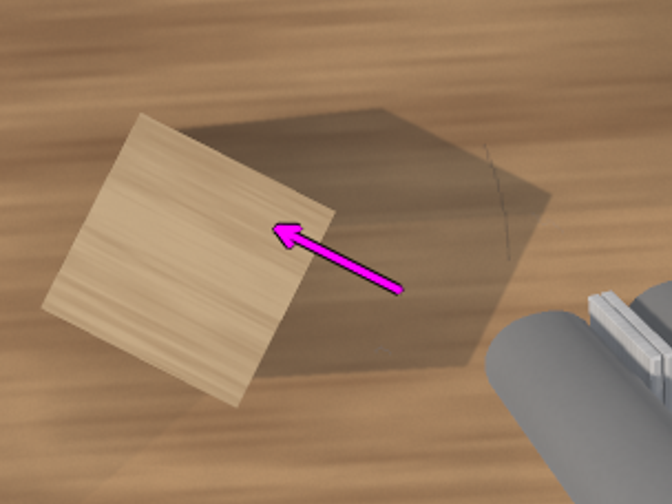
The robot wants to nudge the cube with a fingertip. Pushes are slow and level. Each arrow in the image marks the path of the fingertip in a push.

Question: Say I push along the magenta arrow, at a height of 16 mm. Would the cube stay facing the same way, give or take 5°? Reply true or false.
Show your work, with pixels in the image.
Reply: The push goes from (398, 289) to (278, 228).
In the image, it goes mostly left.
The center of mass is at (185, 257).
The push's line passes above the center of mass.
Pushing left, above the center of mass, turns it counterclockwise.
Answer: false
